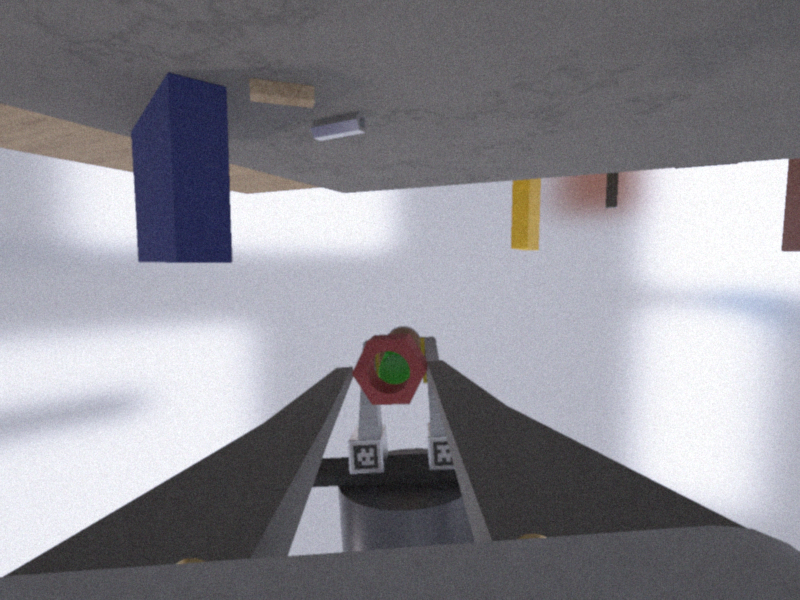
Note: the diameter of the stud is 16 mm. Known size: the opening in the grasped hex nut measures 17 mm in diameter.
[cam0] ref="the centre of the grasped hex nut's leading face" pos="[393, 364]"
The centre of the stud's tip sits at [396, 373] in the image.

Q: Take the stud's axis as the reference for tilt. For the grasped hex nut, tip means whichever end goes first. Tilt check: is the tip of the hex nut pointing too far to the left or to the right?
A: right
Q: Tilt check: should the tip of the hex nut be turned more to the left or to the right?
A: left
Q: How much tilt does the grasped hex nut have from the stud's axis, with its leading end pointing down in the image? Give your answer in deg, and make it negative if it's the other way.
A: -1
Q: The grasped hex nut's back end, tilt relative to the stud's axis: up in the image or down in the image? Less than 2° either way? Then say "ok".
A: ok
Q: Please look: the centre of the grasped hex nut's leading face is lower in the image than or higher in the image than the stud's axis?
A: Higher
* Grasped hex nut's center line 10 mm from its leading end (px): [390, 370]
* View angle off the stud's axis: 15°
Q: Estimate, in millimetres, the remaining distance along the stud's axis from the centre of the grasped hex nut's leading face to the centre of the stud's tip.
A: Unclear from nearly end-on: roughly 0 to 12 mm. A look from the side would help.
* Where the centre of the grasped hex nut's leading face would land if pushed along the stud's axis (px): [394, 360]
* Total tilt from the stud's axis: 5°
